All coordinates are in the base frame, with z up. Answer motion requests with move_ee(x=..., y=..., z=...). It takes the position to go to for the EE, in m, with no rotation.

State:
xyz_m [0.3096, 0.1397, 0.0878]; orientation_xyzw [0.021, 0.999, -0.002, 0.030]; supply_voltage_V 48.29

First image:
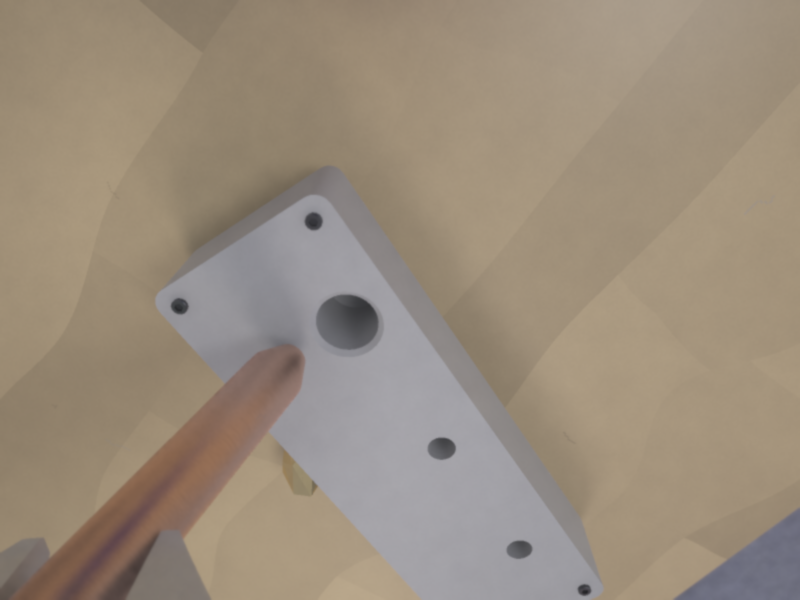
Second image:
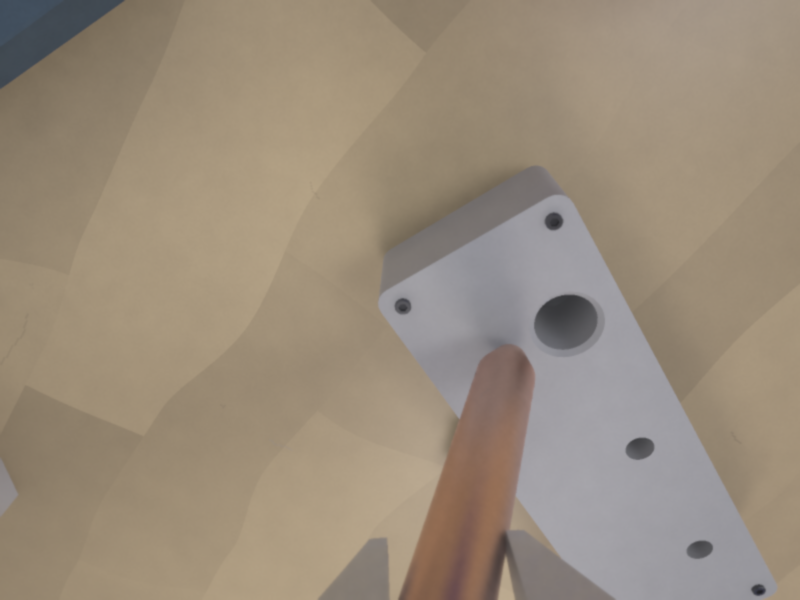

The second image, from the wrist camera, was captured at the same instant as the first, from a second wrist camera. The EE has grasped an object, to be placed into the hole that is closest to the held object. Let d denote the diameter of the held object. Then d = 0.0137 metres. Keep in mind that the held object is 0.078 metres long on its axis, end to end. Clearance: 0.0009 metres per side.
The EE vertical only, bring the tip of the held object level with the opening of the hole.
move_ee(x=0.3096, y=0.1397, z=0.0844)

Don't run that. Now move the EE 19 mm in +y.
move_ee(x=0.3096, y=0.1587, z=0.0878)

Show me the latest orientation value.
[0.021, 0.999, -0.002, 0.030]
